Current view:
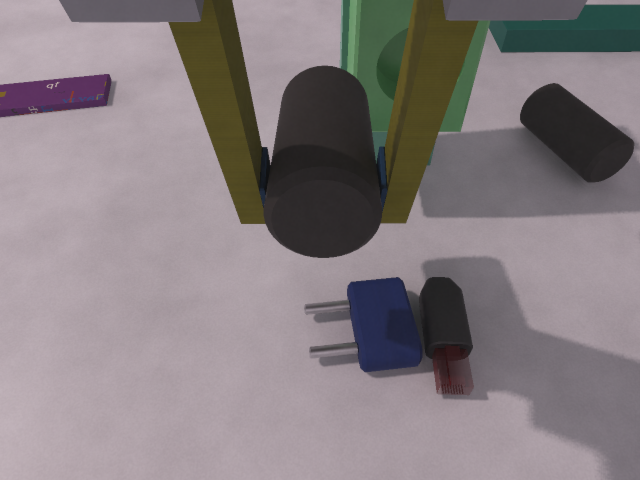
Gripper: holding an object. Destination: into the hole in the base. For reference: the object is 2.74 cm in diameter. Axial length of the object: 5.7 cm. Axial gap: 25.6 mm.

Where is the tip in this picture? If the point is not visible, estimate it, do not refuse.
(324, 105)
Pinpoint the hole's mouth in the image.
(420, 67)
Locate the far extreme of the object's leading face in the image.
(331, 137)
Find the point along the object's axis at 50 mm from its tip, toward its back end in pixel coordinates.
(322, 203)
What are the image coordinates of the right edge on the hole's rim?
(465, 59)
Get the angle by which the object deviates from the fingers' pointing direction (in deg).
67 deg
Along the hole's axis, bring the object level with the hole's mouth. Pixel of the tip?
(324, 64)
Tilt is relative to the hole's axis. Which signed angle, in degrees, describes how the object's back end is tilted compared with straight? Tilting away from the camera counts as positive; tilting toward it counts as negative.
-7°
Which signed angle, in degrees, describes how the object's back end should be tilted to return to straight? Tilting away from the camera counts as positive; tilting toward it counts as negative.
+7°
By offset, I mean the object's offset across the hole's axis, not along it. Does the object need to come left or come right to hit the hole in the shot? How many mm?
Right, 33.0 mm
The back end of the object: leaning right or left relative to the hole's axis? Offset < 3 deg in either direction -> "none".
none
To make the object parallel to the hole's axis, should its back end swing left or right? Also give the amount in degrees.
left, 1 deg
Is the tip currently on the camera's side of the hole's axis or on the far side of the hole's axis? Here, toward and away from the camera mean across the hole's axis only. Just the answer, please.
camera's side
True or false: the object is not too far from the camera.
True
